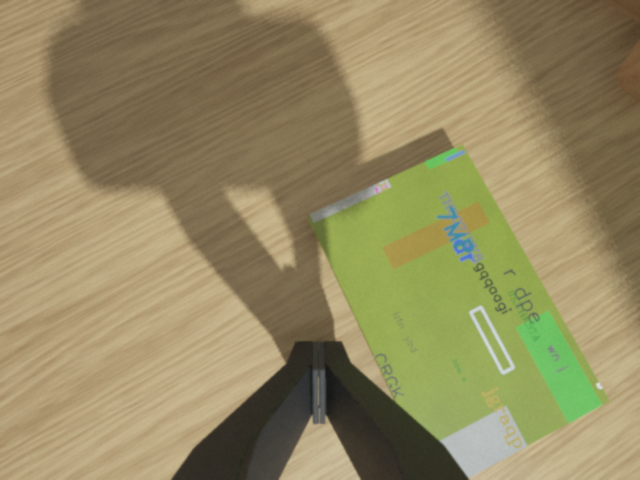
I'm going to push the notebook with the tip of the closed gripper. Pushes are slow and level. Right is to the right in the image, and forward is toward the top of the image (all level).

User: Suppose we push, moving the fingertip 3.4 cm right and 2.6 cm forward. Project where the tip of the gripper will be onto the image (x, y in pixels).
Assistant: [391, 306]

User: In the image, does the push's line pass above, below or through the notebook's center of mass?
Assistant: Above it

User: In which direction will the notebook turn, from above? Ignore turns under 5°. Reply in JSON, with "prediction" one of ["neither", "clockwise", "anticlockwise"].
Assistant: {"prediction": "clockwise"}
